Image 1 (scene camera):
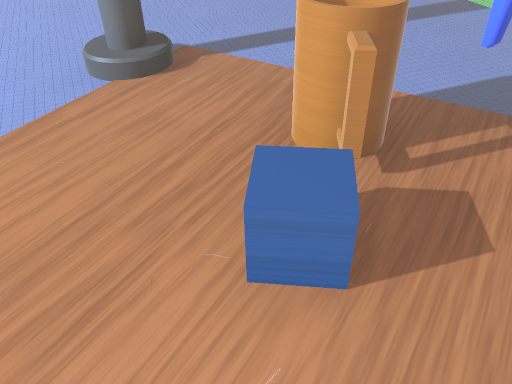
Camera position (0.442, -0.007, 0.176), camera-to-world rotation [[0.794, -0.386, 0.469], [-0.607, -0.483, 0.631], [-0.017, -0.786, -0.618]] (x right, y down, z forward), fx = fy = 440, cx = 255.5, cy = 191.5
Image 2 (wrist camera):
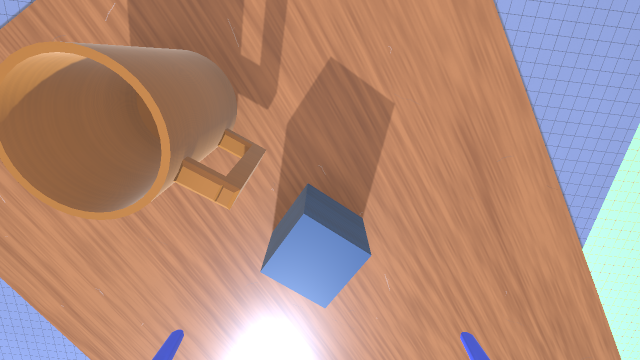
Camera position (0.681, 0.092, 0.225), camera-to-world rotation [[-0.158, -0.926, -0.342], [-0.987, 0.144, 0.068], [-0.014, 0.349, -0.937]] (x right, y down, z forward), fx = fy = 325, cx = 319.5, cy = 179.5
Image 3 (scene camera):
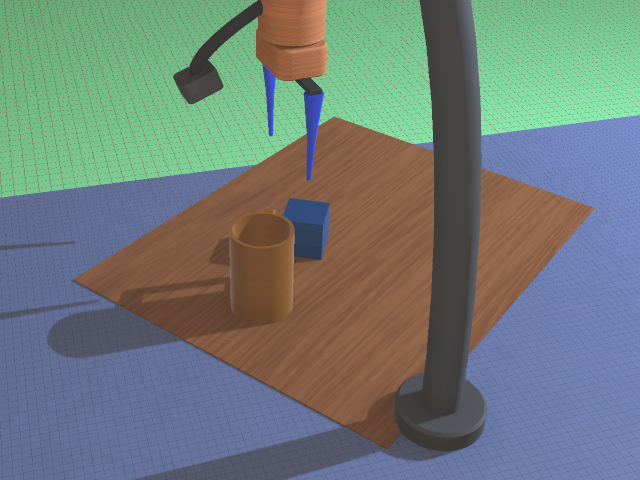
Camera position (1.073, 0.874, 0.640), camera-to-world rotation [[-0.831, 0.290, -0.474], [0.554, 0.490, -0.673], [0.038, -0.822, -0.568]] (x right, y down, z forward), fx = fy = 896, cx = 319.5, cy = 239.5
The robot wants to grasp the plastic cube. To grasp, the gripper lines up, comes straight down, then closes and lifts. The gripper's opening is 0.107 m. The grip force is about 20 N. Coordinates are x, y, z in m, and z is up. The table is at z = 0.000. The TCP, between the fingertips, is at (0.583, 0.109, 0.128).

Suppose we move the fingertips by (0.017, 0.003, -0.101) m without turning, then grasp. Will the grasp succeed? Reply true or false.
false

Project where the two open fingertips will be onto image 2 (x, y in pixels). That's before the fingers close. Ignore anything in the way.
(233, 193) and (395, 193)

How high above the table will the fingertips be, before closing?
0.027 m
